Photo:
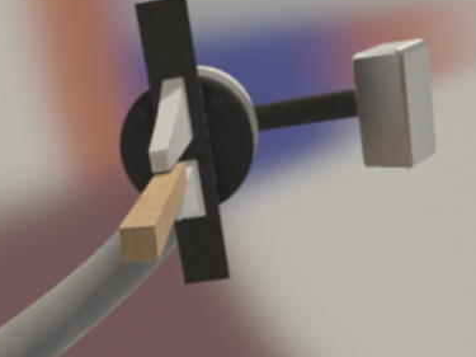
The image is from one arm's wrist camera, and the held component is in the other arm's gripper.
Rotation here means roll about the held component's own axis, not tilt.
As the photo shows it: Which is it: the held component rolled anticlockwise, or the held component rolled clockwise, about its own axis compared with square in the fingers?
Clockwise
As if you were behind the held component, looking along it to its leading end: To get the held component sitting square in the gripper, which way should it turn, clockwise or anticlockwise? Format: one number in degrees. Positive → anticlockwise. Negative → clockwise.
-4
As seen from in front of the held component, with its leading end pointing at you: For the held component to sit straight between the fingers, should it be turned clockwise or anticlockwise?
Anticlockwise
